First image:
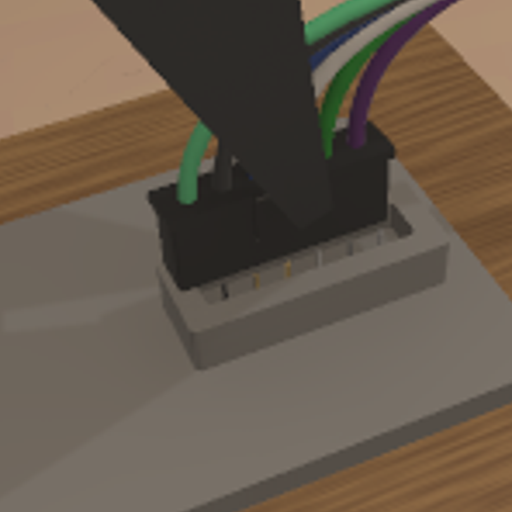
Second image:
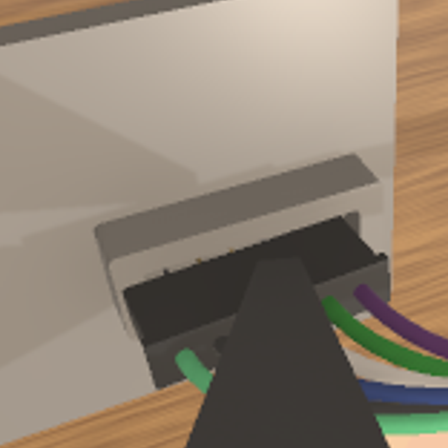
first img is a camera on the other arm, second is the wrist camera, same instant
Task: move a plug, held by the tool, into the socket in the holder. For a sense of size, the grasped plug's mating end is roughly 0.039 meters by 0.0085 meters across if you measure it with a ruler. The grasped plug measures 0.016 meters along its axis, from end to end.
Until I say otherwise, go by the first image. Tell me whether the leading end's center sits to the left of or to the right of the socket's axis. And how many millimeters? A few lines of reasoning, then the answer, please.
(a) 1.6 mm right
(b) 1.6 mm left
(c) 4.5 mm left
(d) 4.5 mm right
Leading end at (277, 241), socket at (303, 251)
Gap along the axis ≈ 2.7 mm
Pushed straight in, it lands at (277, 253)
Its miss has a component of 26.0 px to the left
Scale that way ≈ 5.78 px/mm
Offset = 26.0 / 5.78 = 4.5 mm
So: c
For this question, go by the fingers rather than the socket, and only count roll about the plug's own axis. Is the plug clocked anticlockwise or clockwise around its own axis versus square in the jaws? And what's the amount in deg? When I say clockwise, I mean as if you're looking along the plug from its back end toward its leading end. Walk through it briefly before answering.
Across its leading end, its midline runs from (171, 278) to (377, 207)
Square in the fingers, that would run from (170, 276) to (378, 208)
So it's rolled about 2° anticlockwise
So: Anticlockwise, 2°
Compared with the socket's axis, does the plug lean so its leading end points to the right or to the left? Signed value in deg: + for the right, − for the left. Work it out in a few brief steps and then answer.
Leading end at (277, 241)
10 mm back along its center line: (274, 196)
If it were straight, that would be at (275, 199)
The difference has a component of 0.3 px to the left
At about 6.06 px/mm, that's 0.3 / 6.06 = 0.0 mm
Its back end leans asin(0.0 / 10) = 0° that way
So: 0
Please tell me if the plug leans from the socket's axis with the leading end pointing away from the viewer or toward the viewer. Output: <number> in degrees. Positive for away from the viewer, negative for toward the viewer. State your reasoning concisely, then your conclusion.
If it were straight, the plug would be seen about 45° from end-on
It's seen about 48° from end-on
Its back end leans 48 - 45 = 3° away from the viewer, so its leading end points toward the viewer
So: -3
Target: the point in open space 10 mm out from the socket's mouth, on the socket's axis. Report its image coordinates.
(302, 209)
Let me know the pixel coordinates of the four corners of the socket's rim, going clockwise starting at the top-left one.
(188, 271), (392, 201), (416, 232), (207, 306)
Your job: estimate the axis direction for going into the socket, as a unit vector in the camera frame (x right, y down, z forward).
[0.05, 0.67, 0.74]
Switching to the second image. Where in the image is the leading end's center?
(239, 269)
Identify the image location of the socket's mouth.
(257, 261)
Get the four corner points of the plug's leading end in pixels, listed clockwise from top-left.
(120, 288), (341, 213), (345, 253), (133, 328)
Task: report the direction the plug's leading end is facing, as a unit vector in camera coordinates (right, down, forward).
[-0.45, -0.58, 0.67]
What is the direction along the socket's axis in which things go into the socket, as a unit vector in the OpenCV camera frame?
[-0.44, -0.63, 0.64]
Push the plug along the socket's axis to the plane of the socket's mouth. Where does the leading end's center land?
(233, 260)
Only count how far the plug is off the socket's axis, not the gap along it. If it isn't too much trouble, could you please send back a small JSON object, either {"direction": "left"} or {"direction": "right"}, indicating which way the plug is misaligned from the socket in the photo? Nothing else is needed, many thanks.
{"direction": "left"}
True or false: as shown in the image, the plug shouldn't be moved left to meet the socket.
True
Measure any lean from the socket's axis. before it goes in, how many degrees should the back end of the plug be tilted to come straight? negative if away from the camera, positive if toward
-3°
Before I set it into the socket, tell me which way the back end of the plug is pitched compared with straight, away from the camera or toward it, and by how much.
Toward the camera by 3°
